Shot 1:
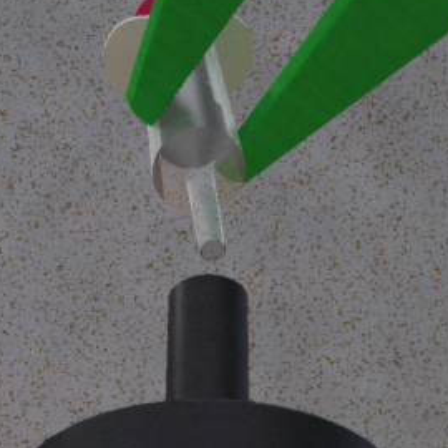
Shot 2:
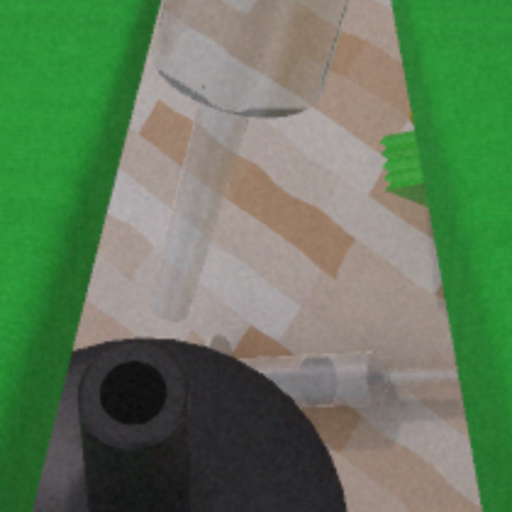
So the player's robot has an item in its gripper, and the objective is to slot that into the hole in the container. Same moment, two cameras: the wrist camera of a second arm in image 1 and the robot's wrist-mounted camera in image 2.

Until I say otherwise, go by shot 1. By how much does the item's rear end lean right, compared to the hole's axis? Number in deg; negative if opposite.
-5
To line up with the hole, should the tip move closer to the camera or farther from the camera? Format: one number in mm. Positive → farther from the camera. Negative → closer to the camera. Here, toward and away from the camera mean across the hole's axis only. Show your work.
Shot 1: tip at (212, 251), hole at (208, 296)
Shot 2: tip at (169, 307), hole at (133, 392)
Let g be the gap along the axis, d the offset away from shot 1's camera, and s the offset to the right in shot 1
s ≈ 0.6 mm
In shot 1 it looks 6.0 mm out along the axis: 0.8 g - 0.6 d = 6.0
In shot 2 it looks 6.5 mm out along the axis: 0.46 g + 0.53 d - 0.71 s = 6.5
Solving: g = 10.5 mm, d = 4.0 mm
So: -4.0
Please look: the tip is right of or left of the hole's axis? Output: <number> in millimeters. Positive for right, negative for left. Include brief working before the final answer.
Tip at (212, 251), hole at (208, 296)
Gap along the axis ≈ 10.5 mm
Pushed straight in, it lands at (212, 315)
Its miss has a component of 4.5 px right
Scale that way ≈ 7.9 px/mm
Offset = 4.5 / 7.9 = 0.6 mm
So: 0.6
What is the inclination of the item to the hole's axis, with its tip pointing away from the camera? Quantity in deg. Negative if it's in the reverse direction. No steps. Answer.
-22
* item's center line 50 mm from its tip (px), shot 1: (187, 108)
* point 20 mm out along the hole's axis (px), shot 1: (209, 176)
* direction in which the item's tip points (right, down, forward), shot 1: [0.04, 0.63, -0.77]
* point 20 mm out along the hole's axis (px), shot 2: (126, 268)
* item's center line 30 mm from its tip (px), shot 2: (252, 7)
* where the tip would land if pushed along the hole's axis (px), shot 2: (170, 369)
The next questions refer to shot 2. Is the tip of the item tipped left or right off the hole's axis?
left
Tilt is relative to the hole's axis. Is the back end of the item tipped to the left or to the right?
right
